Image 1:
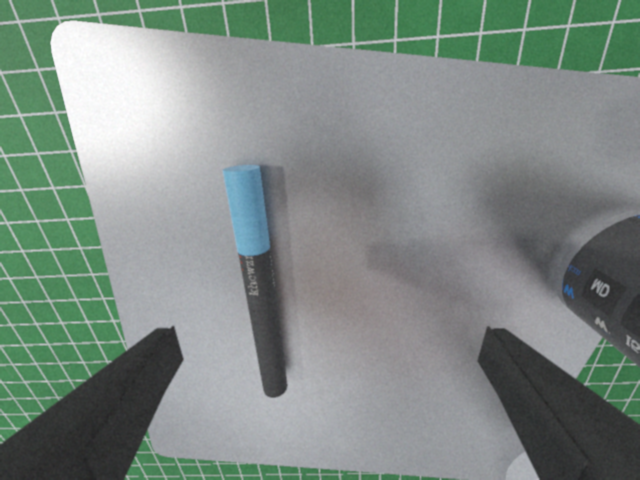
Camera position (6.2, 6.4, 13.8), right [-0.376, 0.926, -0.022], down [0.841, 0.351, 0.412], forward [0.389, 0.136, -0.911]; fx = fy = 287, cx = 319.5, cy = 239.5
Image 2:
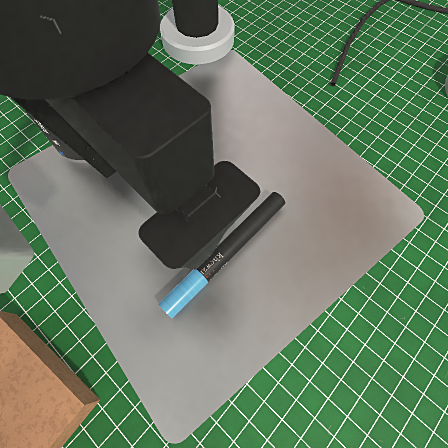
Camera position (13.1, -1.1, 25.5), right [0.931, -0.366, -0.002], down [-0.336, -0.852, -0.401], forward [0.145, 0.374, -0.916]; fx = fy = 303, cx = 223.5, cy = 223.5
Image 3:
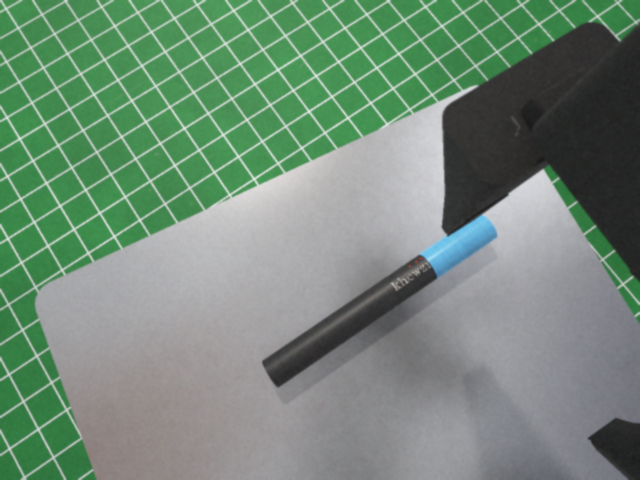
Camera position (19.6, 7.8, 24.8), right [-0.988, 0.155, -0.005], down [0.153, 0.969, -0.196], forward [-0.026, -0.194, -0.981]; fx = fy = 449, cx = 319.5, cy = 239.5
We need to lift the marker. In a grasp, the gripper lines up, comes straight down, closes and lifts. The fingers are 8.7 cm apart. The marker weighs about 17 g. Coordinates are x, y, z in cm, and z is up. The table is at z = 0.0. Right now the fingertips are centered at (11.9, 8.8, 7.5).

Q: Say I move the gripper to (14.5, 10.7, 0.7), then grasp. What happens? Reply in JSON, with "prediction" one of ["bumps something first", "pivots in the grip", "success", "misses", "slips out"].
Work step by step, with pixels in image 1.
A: Open fingertips: (263, 295) and (422, 295)
Their height above the table: 0.7 cm
Way in: a finger hits the marker at (259, 315).
Answer: {"prediction": "bumps something first"}
